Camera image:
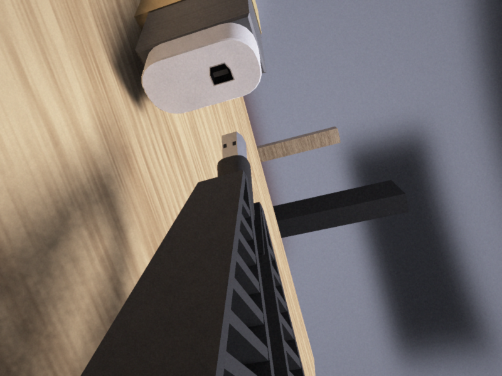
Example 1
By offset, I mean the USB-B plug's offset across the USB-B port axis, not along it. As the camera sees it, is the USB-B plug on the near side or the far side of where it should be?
the far side

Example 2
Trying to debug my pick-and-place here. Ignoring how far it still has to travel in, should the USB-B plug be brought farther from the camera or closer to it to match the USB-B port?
Closer

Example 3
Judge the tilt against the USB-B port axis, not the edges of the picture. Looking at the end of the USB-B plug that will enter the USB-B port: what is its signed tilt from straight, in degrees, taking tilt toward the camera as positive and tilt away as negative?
8°

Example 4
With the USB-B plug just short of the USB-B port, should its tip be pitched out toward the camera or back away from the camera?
Back away from the camera

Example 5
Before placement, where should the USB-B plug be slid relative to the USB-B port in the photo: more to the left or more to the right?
It should be slid more to the left.

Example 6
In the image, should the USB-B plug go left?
Yes

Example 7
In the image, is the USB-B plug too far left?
No
